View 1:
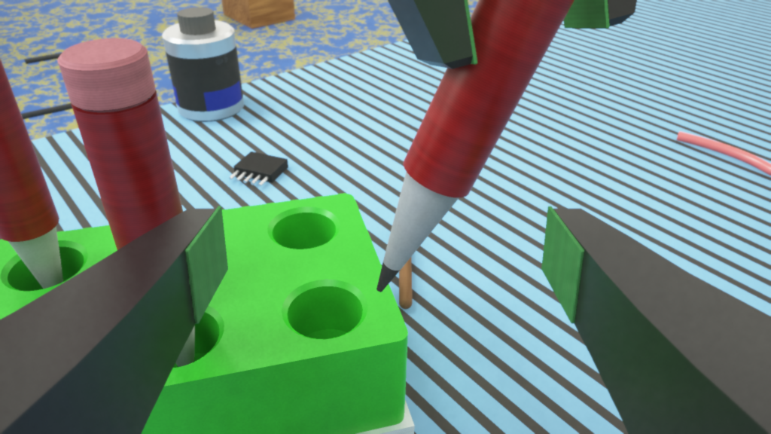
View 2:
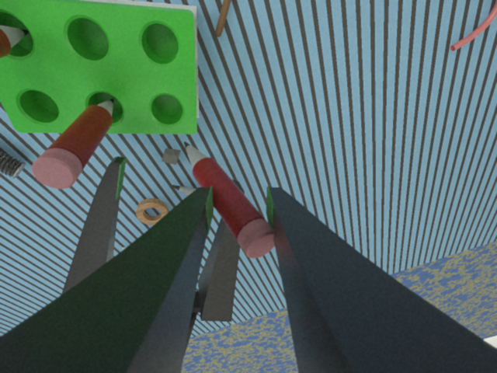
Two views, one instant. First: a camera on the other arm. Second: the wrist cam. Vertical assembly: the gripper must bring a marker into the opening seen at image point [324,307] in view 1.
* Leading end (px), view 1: (379, 289)
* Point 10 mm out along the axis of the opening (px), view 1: (323, 284)
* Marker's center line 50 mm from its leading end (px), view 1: (454, 140)
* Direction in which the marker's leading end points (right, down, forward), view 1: [-0.37, 0.80, 0.48]
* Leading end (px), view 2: (184, 142)
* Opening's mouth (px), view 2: (166, 110)
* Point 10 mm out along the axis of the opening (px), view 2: (165, 115)
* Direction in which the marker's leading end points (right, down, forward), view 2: [-0.49, -0.58, 0.65]
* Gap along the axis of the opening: 19.9 mm
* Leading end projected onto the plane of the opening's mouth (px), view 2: (185, 131)
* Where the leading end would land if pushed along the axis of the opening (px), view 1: (379, 338)
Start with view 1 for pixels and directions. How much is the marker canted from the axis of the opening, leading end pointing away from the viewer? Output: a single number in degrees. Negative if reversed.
-2
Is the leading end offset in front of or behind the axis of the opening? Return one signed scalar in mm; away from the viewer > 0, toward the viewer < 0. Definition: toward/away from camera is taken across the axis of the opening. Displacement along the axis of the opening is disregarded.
-14.6
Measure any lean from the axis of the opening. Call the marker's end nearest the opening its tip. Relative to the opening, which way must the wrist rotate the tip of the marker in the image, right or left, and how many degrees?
Right, 22 degrees
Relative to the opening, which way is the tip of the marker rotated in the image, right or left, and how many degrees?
Left, 22 degrees
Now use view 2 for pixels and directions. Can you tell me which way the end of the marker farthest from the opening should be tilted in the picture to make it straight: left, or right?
Left
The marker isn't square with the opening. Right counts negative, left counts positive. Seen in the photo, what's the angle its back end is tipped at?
-22°
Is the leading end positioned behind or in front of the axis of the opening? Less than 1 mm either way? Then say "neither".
Behind
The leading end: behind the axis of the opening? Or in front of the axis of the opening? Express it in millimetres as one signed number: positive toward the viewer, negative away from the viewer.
-14.2
